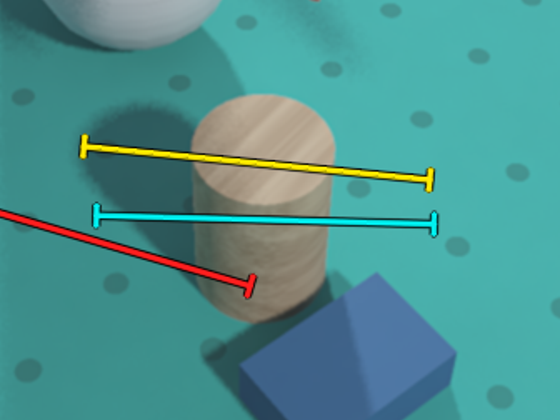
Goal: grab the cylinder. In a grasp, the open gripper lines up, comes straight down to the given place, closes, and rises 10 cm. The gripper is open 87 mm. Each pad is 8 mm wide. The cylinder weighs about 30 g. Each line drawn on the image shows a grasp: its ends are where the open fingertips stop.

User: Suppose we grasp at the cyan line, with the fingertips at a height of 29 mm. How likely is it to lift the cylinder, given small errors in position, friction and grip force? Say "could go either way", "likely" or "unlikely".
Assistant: likely
